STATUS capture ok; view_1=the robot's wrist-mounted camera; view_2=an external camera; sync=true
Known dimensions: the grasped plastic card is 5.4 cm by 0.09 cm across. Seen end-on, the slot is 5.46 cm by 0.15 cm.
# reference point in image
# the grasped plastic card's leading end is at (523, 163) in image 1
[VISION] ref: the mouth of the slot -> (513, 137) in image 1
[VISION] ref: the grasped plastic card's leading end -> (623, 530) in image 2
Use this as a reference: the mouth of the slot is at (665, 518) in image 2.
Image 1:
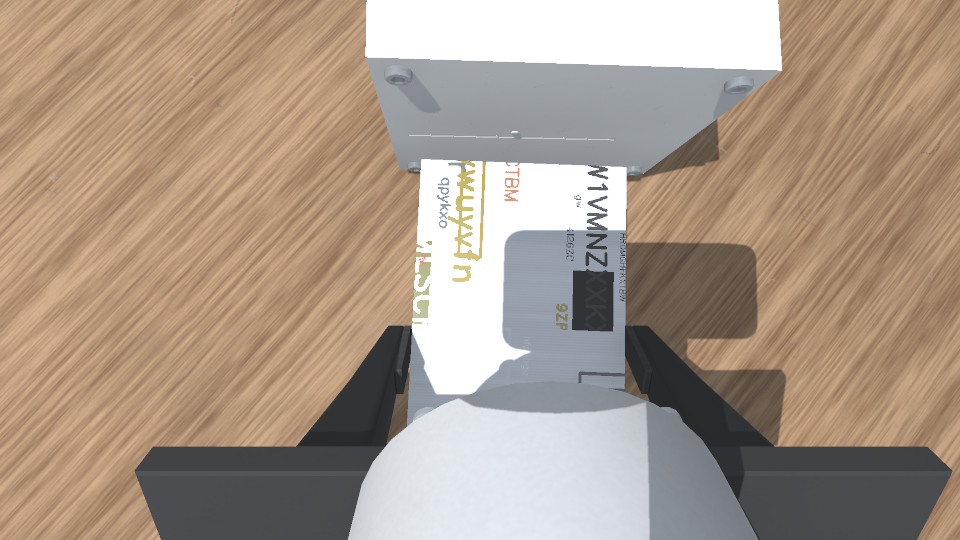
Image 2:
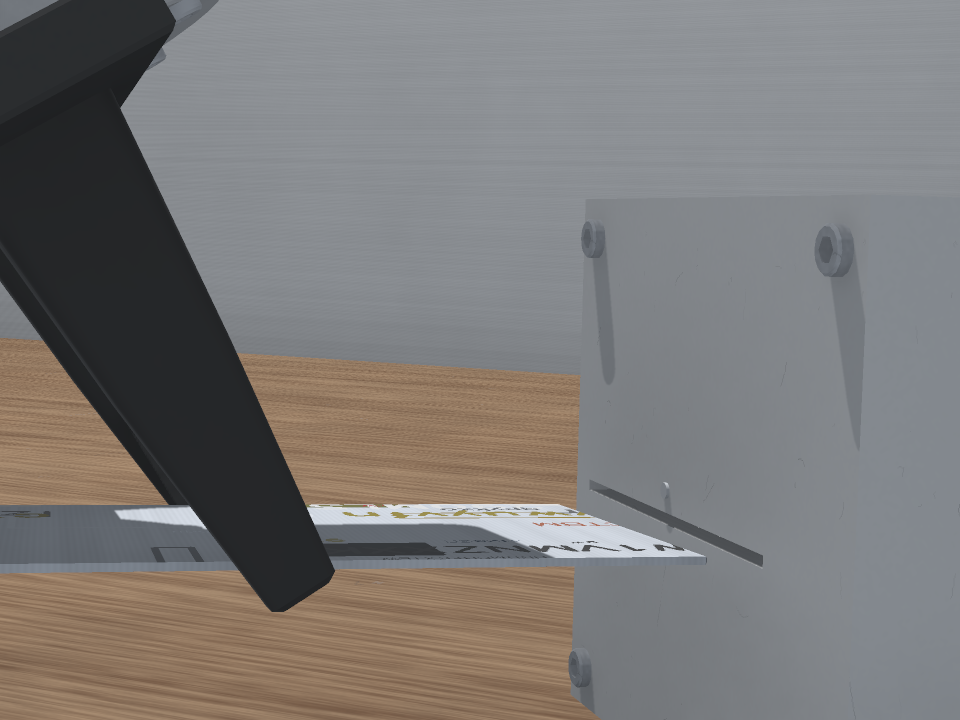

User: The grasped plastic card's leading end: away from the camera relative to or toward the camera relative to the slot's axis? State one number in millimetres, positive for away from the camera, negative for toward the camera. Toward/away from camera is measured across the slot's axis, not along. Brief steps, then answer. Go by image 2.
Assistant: Image 2: leading end at (623, 530), slot at (665, 518)
Image 1: leading end at (523, 163), slot at (513, 137)
Let g be the gap along the axis, d the offset away from image 2's camera, and s the offset downward in image 2
s ≈ 1.3 mm
In image 2 it looks 5.2 mm out along the axis: 0.92 g + 0.39 d = 5.2
In image 1 it looks 2.8 mm across the axis (right is positive): -1.0 d + 0.06 s = 2.8
Solving: g = 6.8 mm, d = -2.7 mm
Answer: -2.7
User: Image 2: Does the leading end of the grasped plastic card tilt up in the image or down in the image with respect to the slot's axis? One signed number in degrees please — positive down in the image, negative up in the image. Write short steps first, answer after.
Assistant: Leading end at (623, 530)
50 mm back along its center line: (213, 533)
If it were straight, that would be at (215, 543)
The difference has a component of 9.9 px up in the image
At about 8.75 px/mm, that's 9.9 / 8.75 = 1.1 mm
Its tail end leans asin(1.1 / 50) = 1° that way, so its leading end points down in the image
Answer: 1
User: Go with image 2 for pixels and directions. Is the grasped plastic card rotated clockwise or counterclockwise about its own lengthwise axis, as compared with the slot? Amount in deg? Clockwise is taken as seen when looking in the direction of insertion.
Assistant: counterclockwise, 4°
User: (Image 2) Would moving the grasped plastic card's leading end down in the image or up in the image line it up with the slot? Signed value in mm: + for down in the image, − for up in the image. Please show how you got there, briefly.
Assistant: Leading end at (623, 530), slot at (665, 518)
Gap along the axis ≈ 6.7 mm
Pushed straight in, it lands at (674, 528)
Its miss has a component of 10.7 px down in the image
Scale that way ≈ 8.05 px/mm
Offset = 10.7 / 8.05 = 1.3 mm
Answer: -1.3
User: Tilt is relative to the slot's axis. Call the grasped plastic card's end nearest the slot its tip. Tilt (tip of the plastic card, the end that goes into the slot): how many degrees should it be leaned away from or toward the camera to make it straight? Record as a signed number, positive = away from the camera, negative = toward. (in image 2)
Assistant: 2°
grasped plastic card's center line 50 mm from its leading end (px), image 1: (517, 354)
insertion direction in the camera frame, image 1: [0.00, -1.00, 0.10]
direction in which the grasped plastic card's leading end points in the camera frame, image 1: [0.04, -0.99, 0.11]
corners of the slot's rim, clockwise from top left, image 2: (591, 480), (759, 553), (759, 567), (591, 490)
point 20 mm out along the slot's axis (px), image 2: (514, 522)
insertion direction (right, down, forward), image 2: [0.96, 0.00, 0.29]
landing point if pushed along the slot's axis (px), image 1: (523, 138)
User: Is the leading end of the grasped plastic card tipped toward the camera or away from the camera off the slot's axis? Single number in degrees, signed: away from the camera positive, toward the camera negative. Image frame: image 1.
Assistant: 1
